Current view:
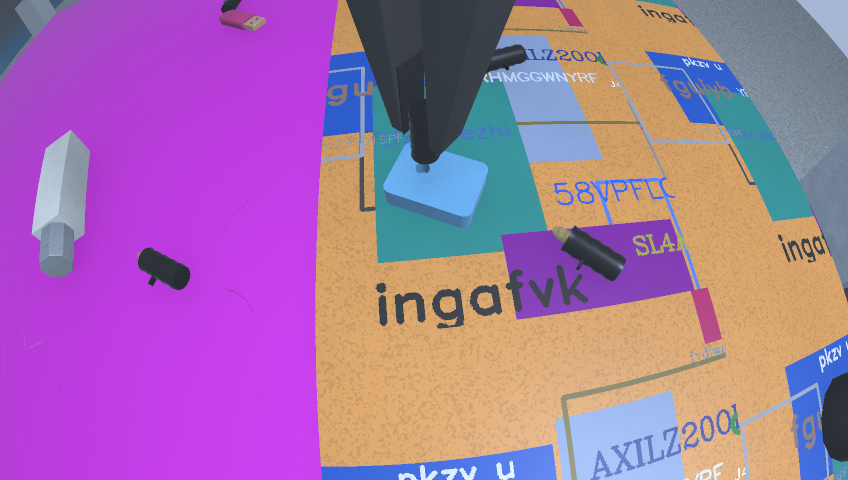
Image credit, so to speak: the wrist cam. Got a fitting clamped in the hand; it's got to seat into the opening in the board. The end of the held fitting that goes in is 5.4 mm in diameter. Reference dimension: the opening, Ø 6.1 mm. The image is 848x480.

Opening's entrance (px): (422, 168)
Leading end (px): (425, 163)
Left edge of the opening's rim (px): (415, 168)
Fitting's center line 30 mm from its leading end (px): (424, 112)
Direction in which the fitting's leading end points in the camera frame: [0.02, 0.45, 0.89]
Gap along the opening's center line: 2 mm
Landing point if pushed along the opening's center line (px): (425, 166)
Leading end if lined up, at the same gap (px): (422, 165)
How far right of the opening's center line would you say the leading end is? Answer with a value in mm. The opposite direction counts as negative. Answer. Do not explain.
1
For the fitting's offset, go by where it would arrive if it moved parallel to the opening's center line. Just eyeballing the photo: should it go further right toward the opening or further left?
It should go further left.
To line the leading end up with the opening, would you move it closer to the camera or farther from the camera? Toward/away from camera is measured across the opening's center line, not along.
Closer
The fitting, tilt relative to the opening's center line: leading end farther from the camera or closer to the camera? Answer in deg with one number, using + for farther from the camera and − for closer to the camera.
0
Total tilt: 0°
